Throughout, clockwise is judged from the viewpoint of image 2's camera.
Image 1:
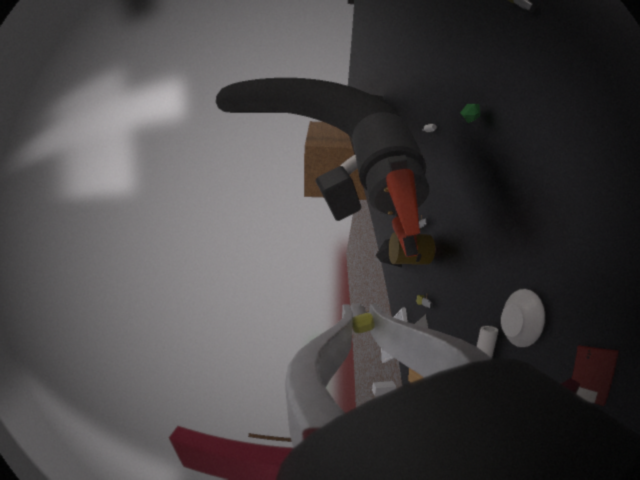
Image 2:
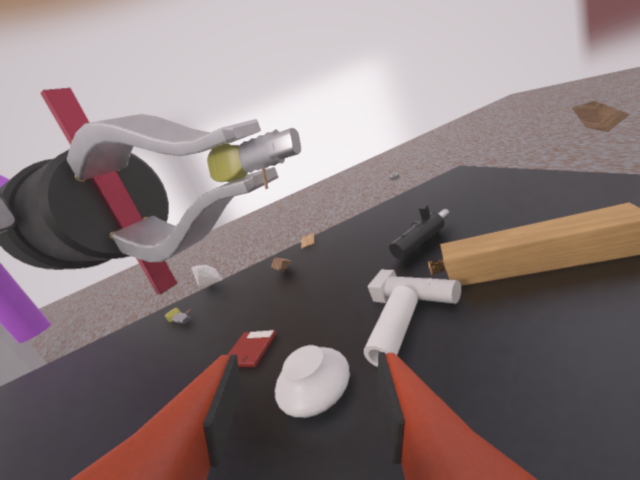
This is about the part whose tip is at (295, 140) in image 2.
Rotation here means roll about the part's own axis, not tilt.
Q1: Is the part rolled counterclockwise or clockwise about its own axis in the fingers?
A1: clockwise
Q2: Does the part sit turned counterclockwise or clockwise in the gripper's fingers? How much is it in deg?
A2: 16 degrees clockwise
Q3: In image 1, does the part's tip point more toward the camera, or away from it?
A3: away
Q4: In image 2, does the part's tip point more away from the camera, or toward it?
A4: toward
